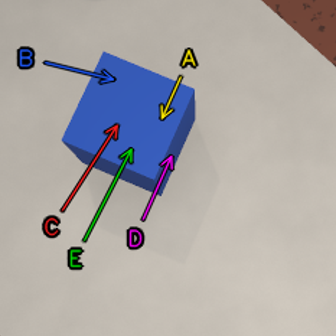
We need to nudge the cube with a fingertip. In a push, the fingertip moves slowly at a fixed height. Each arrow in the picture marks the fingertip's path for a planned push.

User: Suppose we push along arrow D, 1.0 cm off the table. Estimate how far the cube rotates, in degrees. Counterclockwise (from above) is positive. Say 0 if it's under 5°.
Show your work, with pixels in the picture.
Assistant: The push goes from [143, 219] to [171, 156].
In the picture, it goes mostly up.
The center of mass is at [134, 128]. Projected to the push's height, it's at [137, 137].
The push's line passes right of the center of mass.
Pushing up, right of the center of mass, turns it counterclockwise.
Answer: 42
